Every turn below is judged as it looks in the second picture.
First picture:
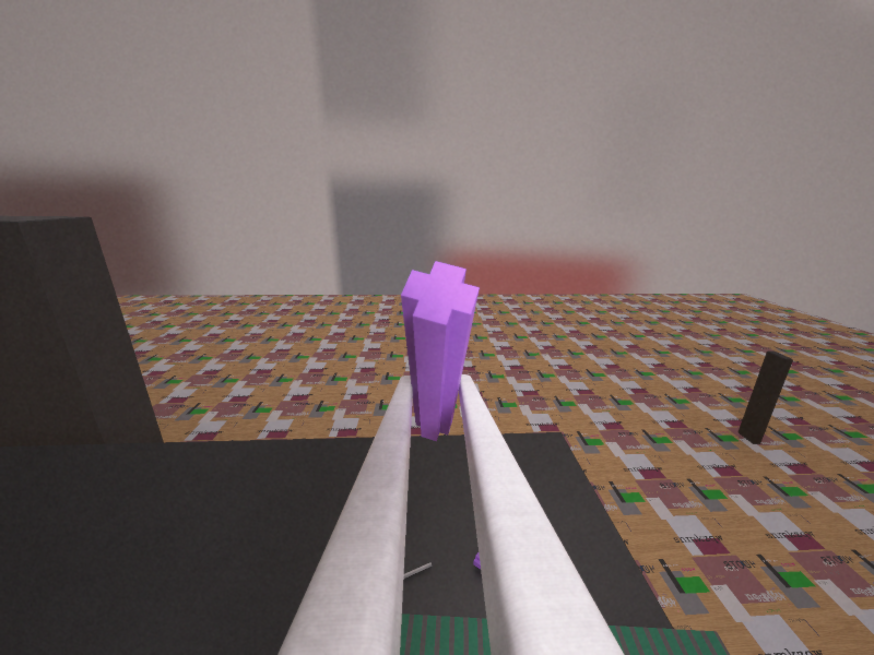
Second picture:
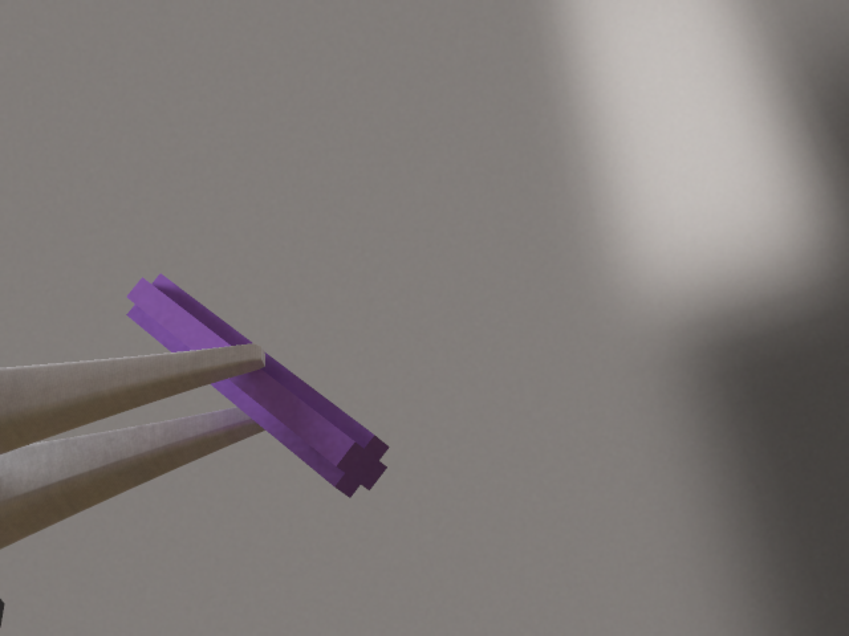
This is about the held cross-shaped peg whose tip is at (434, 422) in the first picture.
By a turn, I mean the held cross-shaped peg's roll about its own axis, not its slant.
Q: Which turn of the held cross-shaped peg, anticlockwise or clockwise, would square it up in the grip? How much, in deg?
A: 19° clockwise
